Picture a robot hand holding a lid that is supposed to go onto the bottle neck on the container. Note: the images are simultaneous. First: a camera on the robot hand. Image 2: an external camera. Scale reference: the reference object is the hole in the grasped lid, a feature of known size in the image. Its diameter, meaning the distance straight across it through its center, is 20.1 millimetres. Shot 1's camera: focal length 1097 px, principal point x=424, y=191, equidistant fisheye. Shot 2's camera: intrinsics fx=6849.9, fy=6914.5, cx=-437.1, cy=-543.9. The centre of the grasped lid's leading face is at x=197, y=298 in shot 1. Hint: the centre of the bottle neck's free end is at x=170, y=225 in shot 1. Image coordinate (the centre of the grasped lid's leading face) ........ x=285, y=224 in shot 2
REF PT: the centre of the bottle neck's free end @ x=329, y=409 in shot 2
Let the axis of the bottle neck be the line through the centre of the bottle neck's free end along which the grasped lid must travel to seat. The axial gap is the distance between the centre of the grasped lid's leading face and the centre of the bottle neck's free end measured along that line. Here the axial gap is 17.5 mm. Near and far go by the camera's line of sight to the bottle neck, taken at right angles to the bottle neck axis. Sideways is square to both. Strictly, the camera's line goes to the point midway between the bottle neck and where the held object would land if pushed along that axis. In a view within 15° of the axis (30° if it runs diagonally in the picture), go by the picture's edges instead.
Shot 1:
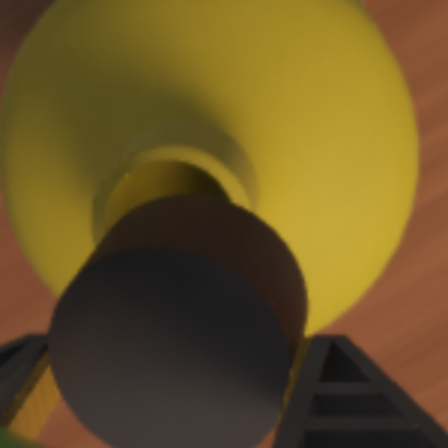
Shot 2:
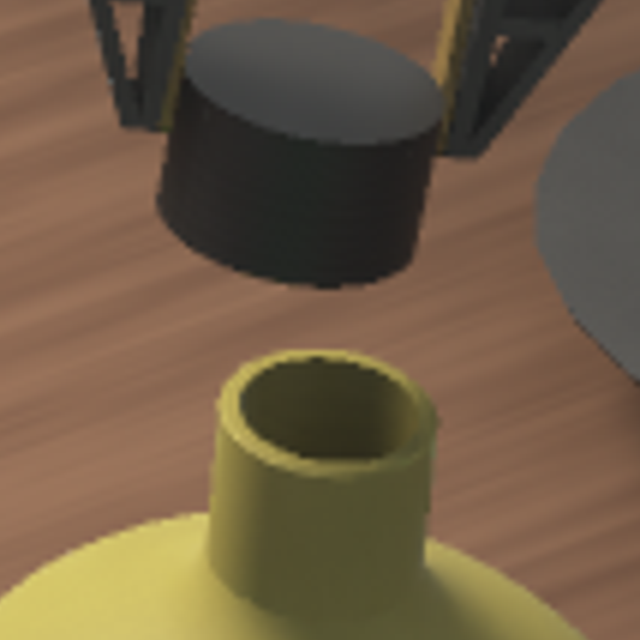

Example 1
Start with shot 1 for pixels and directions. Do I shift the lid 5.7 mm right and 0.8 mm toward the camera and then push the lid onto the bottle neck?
No. That move goes the wrong way. Swing the lid's back end 3° right and 8° toward the camera, pivoting on its leading end. Shift the lid 5.7 mm left and 0.8 mm toward the camera. Then push it straight on.
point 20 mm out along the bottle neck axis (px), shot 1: x=145, y=279
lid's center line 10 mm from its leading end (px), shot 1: x=176, y=342
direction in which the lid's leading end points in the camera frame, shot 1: [0.01, -0.33, 0.94]
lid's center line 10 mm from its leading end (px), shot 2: x=305, y=123
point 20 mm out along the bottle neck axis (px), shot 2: x=348, y=220
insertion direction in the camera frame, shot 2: [-0.03, 0.89, 0.46]
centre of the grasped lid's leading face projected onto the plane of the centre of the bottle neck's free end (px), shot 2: x=269, y=389
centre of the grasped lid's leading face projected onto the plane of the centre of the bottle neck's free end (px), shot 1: x=213, y=249
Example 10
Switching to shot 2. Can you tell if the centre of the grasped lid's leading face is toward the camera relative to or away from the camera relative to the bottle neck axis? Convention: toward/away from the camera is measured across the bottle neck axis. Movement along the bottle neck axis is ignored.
away
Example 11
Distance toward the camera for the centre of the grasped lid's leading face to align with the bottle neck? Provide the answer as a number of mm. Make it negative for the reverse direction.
2.1
